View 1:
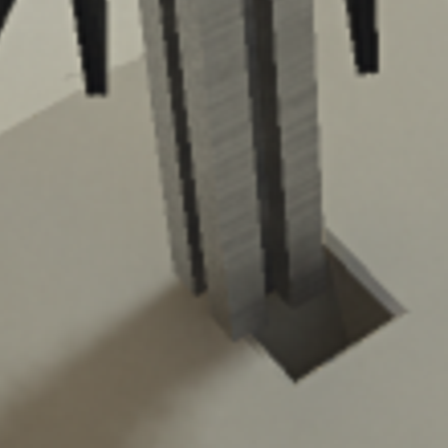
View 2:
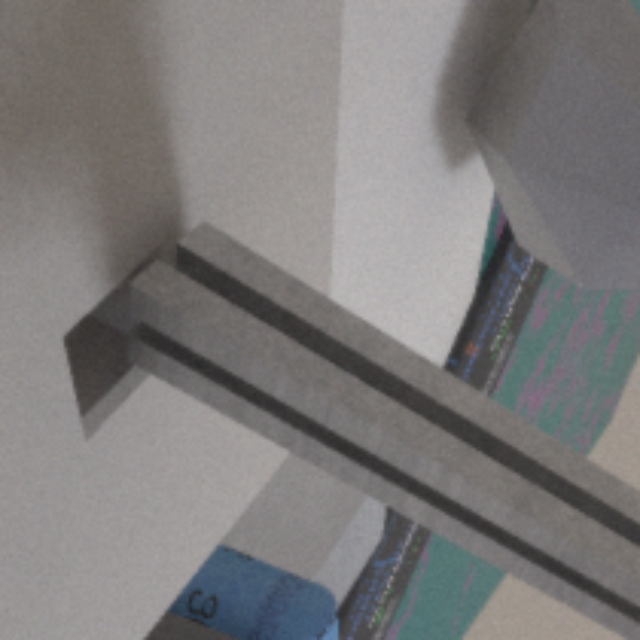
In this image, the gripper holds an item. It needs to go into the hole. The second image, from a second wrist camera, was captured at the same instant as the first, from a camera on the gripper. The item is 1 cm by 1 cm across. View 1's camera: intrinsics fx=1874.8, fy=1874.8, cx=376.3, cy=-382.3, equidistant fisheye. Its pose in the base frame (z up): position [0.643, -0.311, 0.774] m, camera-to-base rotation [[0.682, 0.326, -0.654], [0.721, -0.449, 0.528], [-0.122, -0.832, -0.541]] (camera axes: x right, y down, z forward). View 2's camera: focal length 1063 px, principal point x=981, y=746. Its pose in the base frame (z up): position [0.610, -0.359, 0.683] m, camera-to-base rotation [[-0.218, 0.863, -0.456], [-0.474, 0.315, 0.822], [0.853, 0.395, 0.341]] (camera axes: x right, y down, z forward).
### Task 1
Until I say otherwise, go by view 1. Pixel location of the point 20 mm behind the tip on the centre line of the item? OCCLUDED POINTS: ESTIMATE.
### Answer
x=235, y=134

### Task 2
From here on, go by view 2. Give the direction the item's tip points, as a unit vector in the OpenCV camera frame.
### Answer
[-0.79, -0.47, -0.40]

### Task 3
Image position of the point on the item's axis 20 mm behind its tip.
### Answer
x=395, y=426

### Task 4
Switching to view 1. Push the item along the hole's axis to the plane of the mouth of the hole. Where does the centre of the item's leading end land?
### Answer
x=250, y=287

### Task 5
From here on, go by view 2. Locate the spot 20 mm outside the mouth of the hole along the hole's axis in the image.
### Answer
x=364, y=458

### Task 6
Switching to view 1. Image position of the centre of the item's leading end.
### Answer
x=249, y=281

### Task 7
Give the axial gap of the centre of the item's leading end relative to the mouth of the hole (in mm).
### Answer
1

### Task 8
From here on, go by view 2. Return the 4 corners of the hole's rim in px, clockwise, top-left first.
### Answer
x=72, y=338, x=153, y=260, x=164, y=351, x=91, y=428

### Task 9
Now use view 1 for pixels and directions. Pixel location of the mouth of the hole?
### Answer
x=308, y=306

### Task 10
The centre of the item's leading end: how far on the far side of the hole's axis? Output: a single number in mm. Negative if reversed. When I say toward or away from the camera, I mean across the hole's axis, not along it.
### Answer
4

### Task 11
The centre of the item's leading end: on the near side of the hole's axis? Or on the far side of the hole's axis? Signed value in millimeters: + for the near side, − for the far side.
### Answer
-4

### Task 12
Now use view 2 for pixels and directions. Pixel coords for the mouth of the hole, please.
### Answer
x=122, y=345

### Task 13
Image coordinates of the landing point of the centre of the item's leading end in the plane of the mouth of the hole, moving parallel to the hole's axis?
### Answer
x=154, y=286

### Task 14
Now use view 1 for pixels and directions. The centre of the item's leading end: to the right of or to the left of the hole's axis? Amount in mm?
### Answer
5 mm left

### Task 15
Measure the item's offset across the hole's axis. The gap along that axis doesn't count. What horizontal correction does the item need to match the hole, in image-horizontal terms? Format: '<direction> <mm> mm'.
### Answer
right 5 mm

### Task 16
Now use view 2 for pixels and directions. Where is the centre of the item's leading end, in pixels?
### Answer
x=165, y=291

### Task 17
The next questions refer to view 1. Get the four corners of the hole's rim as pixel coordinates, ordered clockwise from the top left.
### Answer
x=224, y=300, x=323, y=238, x=394, y=311, x=292, y=377

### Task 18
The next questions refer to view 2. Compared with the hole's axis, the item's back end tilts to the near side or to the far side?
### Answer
far side

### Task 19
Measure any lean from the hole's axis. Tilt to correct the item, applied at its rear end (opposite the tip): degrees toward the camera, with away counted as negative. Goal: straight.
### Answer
3°
